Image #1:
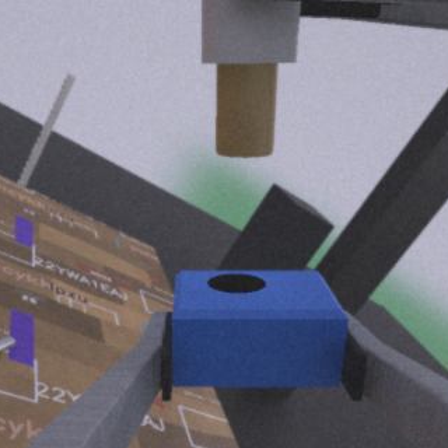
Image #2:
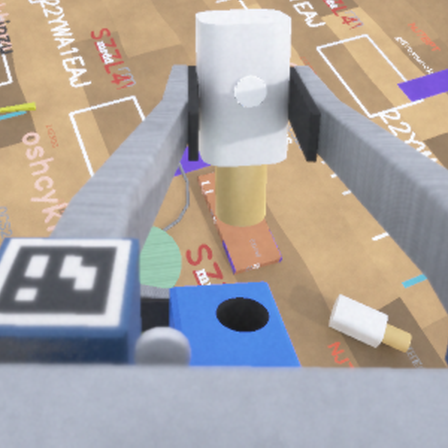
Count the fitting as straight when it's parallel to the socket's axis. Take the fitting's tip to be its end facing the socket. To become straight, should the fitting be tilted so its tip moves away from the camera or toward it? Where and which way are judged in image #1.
It should be tilted so its tip moves toward the camera.

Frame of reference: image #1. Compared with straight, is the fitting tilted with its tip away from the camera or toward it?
It's tilted with its tip away from the camera.

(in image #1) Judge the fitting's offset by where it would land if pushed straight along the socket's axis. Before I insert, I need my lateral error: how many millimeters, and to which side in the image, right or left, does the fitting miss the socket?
0.9 mm, right

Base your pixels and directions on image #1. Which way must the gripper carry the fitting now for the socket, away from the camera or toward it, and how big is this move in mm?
Away from the camera, 1.9 mm.

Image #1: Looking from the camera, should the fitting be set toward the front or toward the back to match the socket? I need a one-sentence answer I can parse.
It should be set toward the back.

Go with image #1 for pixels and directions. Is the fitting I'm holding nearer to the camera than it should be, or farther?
It's nearer than it should be.
